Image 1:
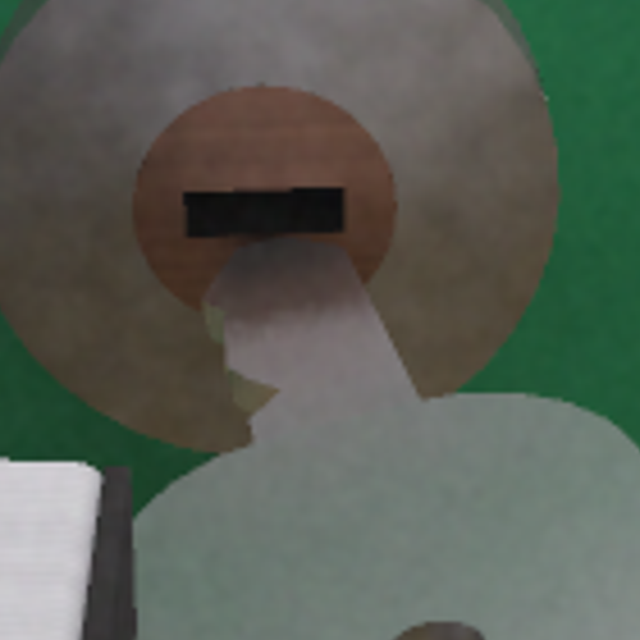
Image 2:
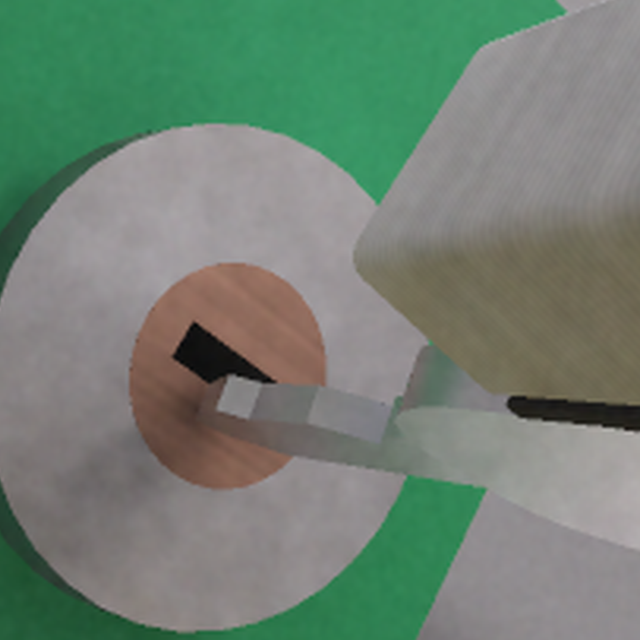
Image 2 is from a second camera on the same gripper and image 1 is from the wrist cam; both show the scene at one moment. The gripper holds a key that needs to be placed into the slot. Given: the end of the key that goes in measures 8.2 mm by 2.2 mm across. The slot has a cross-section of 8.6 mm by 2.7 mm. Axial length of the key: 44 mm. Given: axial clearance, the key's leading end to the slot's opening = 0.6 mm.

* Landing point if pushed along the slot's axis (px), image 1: (263, 255)
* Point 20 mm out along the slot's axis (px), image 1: (271, 421)
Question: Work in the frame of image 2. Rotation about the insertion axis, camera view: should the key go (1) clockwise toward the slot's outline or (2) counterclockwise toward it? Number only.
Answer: 1
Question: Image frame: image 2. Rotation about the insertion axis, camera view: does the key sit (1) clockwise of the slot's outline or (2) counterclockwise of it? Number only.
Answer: 2
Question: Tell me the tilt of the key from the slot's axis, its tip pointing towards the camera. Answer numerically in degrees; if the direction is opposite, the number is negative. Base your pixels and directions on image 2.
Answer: +10.4
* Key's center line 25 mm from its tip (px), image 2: (539, 455)
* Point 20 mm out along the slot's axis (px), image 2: (432, 395)
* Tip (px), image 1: (263, 260)
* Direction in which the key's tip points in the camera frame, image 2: [-0.78, -0.02, 0.62]
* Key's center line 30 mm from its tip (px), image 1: (387, 557)
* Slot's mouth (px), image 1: (264, 212)
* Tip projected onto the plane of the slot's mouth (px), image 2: (210, 409)
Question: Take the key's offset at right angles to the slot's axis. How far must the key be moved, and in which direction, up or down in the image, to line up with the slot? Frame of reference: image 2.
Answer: 2.2 mm up
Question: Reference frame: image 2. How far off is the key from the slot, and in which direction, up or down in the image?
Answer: 2.2 mm down
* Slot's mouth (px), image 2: (232, 375)
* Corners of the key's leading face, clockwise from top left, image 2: (208, 385), (235, 400), (222, 433), (195, 419)
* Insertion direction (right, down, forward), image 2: [-0.66, 0.01, 0.75]
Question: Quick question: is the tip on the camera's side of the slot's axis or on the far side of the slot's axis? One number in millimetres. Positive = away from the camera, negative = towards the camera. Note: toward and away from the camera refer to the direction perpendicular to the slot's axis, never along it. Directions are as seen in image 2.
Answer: -1.3
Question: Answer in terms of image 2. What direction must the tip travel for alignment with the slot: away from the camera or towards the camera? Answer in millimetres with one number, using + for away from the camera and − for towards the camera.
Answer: +1.3
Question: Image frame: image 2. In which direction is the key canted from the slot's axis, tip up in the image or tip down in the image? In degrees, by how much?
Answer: Up, 0.5 deg
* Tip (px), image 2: (215, 409)
